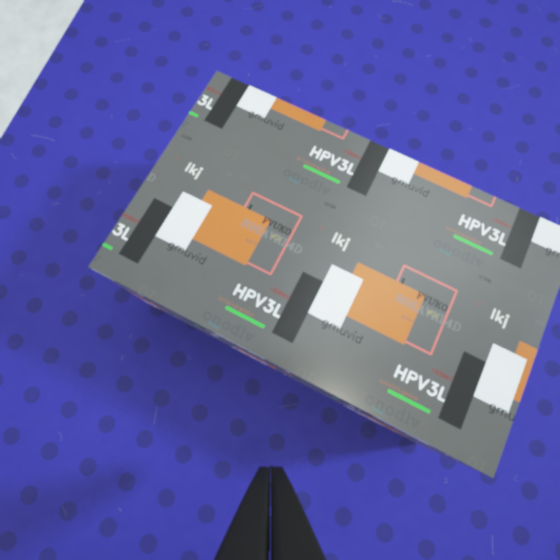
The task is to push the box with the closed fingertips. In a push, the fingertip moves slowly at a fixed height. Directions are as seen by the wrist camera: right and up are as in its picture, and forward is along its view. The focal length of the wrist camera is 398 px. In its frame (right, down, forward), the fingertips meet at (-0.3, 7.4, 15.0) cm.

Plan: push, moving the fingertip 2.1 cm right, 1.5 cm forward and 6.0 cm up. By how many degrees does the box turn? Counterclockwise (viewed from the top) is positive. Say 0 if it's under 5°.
0

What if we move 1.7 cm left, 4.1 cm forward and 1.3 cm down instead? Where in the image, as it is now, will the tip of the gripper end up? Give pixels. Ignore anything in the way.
(236, 459)

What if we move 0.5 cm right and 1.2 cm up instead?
(282, 442)

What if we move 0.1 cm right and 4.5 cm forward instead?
(274, 430)
